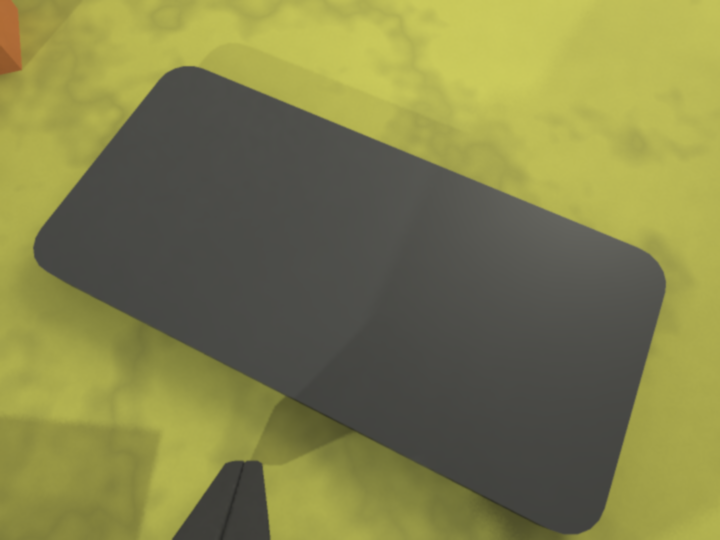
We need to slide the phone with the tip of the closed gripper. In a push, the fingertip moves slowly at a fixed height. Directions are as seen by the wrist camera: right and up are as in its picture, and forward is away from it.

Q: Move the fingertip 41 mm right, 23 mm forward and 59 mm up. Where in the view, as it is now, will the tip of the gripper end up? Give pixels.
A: (421, 212)

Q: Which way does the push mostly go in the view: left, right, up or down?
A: up

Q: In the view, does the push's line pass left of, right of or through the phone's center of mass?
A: Right of it

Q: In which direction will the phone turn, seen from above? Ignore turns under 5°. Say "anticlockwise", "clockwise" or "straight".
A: anticlockwise
